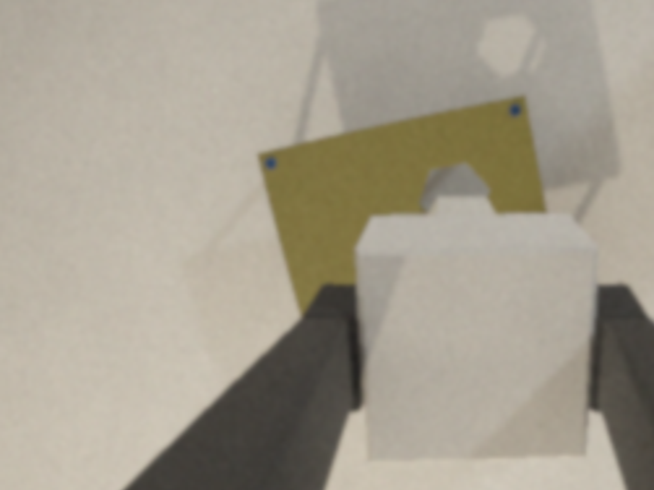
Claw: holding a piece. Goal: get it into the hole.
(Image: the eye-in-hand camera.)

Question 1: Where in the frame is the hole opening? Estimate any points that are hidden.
[454, 197]

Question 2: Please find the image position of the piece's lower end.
[461, 236]

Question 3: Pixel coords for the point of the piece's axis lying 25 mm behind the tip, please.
[464, 256]

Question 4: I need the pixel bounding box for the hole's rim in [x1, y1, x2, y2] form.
[420, 164, 488, 230]

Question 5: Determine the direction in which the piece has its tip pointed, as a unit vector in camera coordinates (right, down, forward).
[-0.05, -0.25, 0.97]

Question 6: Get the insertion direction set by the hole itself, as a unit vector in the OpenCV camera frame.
[-0.01, -0.28, 0.96]

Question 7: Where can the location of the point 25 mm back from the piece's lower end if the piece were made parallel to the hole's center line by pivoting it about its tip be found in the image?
[460, 259]

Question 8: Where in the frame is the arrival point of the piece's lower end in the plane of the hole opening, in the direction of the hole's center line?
[463, 186]

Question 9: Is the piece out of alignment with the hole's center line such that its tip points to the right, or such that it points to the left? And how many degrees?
2 degrees left

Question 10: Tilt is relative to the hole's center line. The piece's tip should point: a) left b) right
b

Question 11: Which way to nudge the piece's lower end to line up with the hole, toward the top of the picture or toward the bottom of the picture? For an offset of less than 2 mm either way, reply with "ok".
Down

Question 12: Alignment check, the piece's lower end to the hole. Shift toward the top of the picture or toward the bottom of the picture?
Down

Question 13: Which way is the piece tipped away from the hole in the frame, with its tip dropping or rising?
dropping

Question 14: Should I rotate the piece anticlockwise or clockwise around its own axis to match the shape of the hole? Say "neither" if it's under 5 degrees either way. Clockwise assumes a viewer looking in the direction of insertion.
Anticlockwise
